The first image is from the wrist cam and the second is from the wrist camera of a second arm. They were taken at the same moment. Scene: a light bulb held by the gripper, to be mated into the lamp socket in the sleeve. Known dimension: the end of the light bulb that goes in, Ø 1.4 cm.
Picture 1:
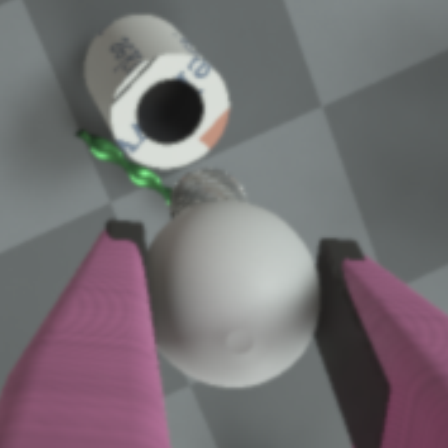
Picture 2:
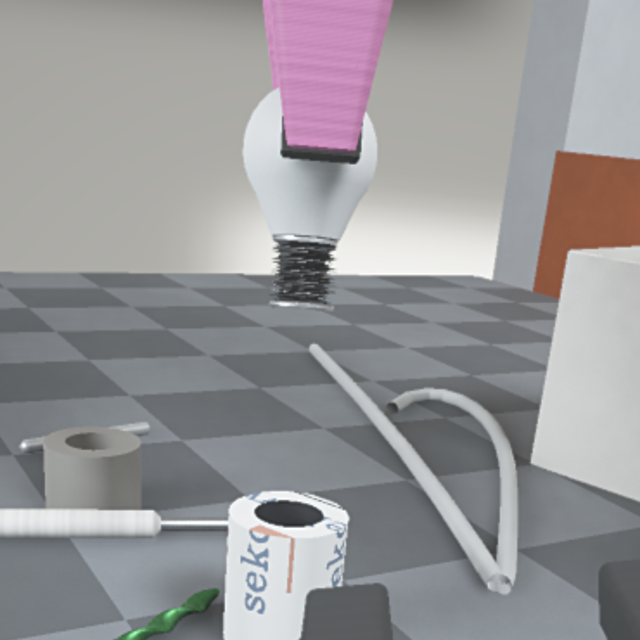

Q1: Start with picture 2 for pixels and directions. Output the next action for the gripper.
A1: Tilt the light bulb's rear end 11° closer to the camera, pivoting on its leading end. Shift the light bulb 5.2 mm closer to the camera. Then guide it straight in.
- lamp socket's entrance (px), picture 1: [170, 111]
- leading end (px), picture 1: [207, 202]
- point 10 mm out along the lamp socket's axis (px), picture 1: [183, 129]
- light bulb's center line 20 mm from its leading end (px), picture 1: [220, 257]
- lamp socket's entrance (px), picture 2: [289, 513]
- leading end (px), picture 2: [301, 308]
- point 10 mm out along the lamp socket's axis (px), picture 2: [292, 470]
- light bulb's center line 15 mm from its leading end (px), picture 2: [305, 233]
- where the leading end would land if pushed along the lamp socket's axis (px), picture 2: [287, 504]
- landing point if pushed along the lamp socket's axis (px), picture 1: [147, 113]

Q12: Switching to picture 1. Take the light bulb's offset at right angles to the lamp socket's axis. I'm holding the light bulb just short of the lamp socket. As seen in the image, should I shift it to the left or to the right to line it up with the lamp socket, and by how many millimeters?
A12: To the right, 5.2 mm

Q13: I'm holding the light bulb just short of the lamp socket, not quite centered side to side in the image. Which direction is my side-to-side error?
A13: Leftward.
